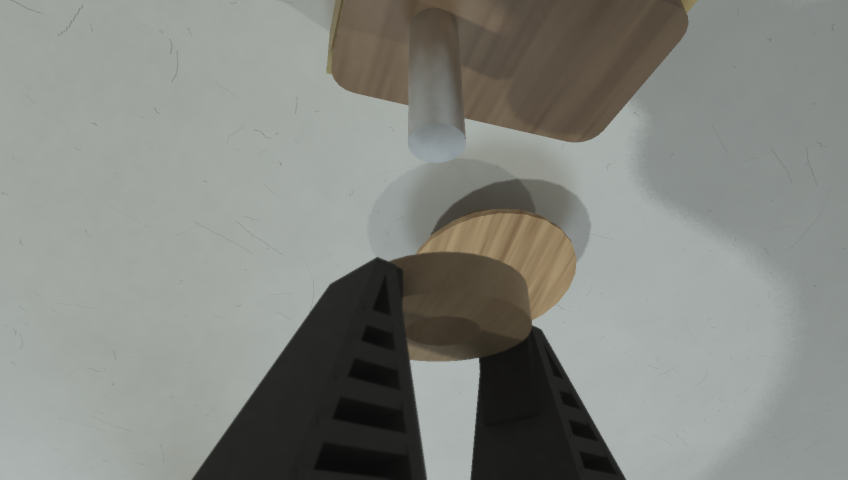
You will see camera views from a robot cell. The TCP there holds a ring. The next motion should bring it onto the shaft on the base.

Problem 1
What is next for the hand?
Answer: It's lined up and straight, so push it straight on.
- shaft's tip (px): [437, 143]
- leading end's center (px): [441, 293]
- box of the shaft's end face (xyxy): [408, 123, 466, 162]
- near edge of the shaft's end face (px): [436, 123]
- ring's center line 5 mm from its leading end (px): [442, 323]
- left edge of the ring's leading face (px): [357, 296]
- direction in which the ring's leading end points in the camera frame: [-0.01, -0.85, 0.53]
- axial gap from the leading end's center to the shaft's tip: 31.8 mm
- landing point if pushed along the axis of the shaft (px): [437, 143]
